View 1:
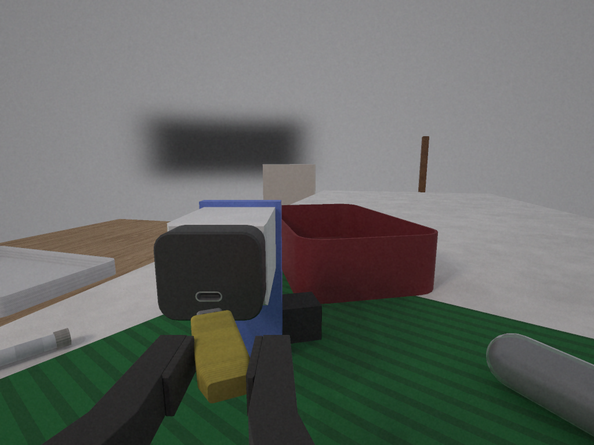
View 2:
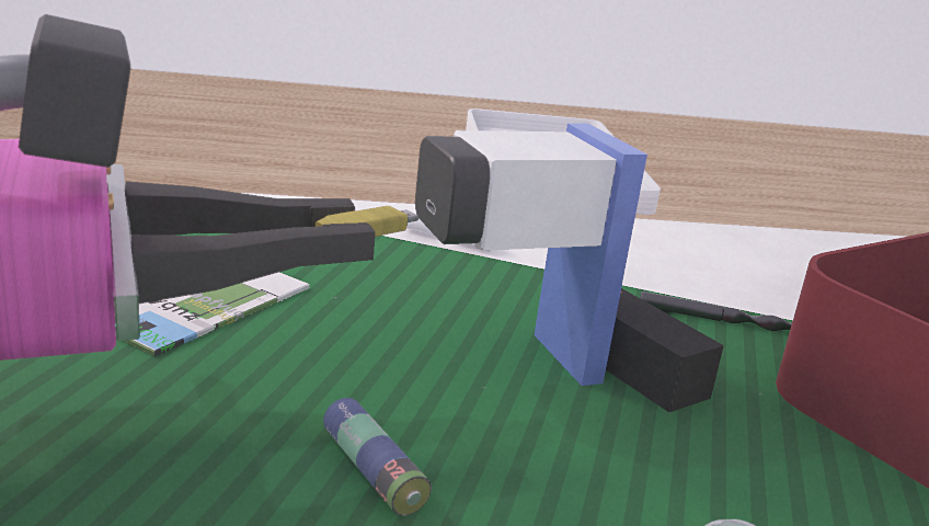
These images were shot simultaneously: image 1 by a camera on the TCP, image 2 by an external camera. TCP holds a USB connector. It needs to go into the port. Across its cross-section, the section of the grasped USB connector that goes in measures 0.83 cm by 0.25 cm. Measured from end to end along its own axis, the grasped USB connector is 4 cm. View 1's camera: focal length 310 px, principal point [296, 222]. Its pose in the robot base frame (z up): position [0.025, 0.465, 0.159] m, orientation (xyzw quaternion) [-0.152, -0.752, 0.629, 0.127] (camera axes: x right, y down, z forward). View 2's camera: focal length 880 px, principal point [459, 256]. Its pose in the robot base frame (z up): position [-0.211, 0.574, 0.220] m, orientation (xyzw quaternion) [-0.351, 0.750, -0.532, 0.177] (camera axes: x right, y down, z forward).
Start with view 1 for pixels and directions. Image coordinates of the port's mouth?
[208, 296]

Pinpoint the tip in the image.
[209, 312]

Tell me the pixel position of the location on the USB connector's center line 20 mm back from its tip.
[217, 342]

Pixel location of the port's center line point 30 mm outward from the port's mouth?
[177, 342]

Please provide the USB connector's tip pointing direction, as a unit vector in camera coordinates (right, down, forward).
[-0.37, -0.15, 0.92]

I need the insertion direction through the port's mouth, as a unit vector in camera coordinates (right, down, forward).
[0.00, -0.18, 0.98]

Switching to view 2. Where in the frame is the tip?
[412, 215]

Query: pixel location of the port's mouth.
[431, 206]

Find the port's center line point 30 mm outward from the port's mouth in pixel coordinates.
[353, 208]

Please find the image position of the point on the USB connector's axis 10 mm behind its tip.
[391, 218]

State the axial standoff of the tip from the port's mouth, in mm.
8.1

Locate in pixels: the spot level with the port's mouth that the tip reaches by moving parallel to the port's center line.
[432, 214]

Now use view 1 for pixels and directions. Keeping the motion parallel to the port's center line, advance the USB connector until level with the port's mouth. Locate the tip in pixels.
[215, 302]

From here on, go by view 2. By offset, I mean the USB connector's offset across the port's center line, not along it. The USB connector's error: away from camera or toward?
Toward the camera.

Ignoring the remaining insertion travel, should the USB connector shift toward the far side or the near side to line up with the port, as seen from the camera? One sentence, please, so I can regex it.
It should shift toward the far side.

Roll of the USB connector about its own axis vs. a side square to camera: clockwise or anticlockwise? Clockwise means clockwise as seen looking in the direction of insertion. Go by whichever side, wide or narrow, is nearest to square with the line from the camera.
Clockwise

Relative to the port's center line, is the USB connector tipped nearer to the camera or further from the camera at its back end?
Nearer

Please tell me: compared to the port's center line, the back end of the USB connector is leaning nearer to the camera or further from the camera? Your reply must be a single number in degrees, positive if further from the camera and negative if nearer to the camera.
-21

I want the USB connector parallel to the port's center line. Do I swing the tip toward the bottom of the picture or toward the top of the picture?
Down

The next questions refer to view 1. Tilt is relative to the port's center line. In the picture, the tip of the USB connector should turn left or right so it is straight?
right

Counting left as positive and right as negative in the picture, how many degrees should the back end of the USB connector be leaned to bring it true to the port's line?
22°
